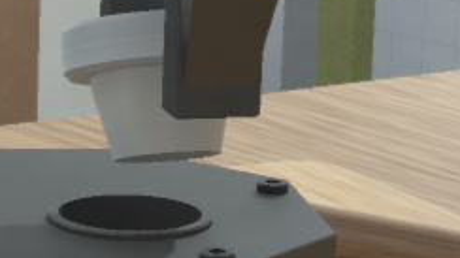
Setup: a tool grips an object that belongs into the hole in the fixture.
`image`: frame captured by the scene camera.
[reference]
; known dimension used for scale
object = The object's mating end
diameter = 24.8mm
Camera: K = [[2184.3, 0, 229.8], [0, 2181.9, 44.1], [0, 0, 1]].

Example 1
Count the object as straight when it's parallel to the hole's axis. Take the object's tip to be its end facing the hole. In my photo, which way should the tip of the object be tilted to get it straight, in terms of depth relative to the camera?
Away from the camera
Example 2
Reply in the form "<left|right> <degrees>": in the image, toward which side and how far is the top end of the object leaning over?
left 6.1
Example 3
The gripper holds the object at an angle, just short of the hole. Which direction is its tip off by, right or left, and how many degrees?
Right, 6.1 degrees
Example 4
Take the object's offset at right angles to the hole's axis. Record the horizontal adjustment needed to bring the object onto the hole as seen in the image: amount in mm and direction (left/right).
6 mm left
